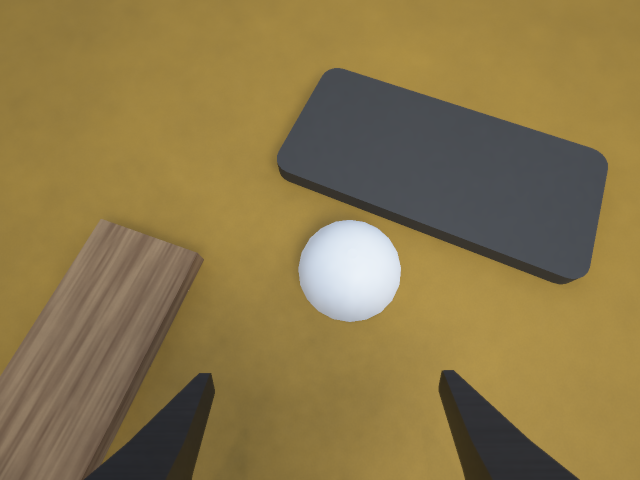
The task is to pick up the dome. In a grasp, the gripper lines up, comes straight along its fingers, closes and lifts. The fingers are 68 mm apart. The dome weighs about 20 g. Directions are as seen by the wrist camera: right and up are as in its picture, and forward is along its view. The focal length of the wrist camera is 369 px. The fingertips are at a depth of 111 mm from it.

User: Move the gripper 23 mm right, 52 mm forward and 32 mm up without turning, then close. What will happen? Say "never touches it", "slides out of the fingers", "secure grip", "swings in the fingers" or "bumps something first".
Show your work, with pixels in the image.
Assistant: Open fingertips: (299, 263) and (453, 260)
Their height above the table: 21 mm
Way in: clear.
The fingers overlap it by 7 mm from their tips.
They meet a corner or a slope.
That's too steep for friction to hold.
Answer: slides out of the fingers

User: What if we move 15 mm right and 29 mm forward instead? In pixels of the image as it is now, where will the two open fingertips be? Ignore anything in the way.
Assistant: (276, 351) and (455, 349)

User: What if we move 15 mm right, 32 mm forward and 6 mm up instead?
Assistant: (276, 335) and (452, 333)
